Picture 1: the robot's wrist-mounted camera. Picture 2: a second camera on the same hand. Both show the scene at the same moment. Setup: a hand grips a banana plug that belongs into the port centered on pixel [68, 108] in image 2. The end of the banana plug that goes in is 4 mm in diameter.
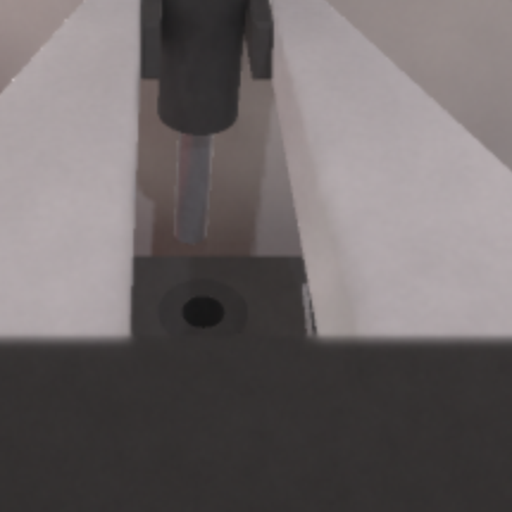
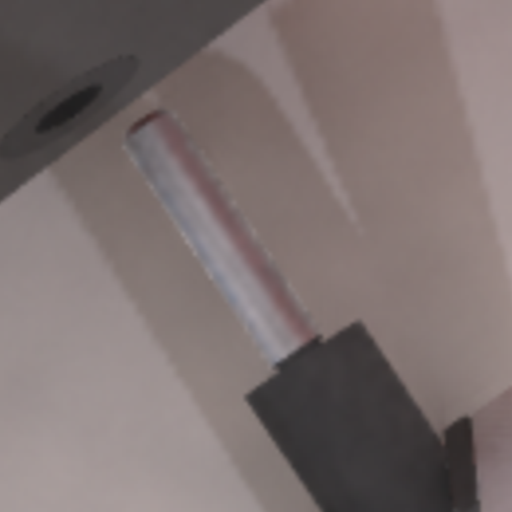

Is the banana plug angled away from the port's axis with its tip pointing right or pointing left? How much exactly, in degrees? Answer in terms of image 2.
1 degree right
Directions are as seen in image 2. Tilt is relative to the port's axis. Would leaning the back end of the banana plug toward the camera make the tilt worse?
No
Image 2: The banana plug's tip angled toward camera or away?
toward
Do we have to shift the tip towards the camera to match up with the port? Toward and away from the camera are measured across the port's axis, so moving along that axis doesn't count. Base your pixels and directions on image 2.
yes
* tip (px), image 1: (190, 236)
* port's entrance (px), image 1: (203, 312)
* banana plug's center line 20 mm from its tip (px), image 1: (198, 96)
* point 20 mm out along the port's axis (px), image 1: (207, 177)
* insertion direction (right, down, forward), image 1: [-0.02, 0.82, 0.58]
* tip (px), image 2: (143, 121)
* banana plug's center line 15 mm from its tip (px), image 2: (275, 318)
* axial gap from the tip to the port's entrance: 1 mm
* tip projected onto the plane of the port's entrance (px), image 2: (135, 110)
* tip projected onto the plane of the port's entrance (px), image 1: (189, 241)
